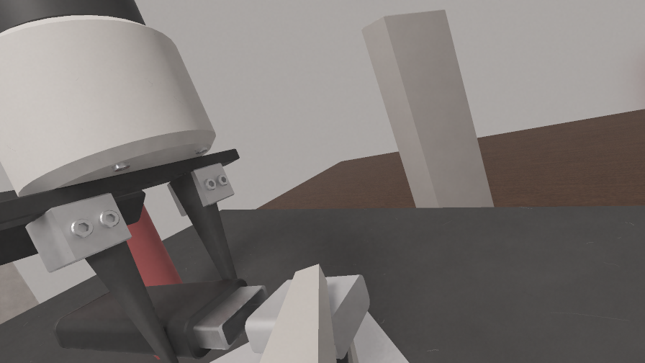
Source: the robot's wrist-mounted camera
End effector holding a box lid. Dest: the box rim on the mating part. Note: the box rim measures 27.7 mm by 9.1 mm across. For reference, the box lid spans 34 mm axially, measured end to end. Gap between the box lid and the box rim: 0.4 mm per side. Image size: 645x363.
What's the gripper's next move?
Shift the box lid 8 mm toward the camera. Then push it straight on.
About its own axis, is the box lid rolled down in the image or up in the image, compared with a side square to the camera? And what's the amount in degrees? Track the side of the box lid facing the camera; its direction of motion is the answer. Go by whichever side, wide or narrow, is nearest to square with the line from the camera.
down, 32.7°
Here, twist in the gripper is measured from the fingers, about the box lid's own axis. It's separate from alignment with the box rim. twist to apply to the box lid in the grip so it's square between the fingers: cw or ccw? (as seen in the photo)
ccw
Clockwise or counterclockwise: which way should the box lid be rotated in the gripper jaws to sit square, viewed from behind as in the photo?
Counterclockwise
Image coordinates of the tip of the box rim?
[247, 314]
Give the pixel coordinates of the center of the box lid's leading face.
[273, 312]
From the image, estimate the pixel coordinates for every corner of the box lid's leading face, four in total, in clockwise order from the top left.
[242, 322], [289, 276], [298, 305], [253, 357]
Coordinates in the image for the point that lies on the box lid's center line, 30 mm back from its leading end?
[342, 312]
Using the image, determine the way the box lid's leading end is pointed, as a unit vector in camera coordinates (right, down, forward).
[-0.86, 0.21, 0.46]
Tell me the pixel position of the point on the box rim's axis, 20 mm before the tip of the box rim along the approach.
[290, 313]
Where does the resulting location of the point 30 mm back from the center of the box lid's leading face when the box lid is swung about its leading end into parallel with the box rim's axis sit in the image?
[342, 311]
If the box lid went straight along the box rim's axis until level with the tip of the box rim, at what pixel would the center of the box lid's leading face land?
[261, 312]
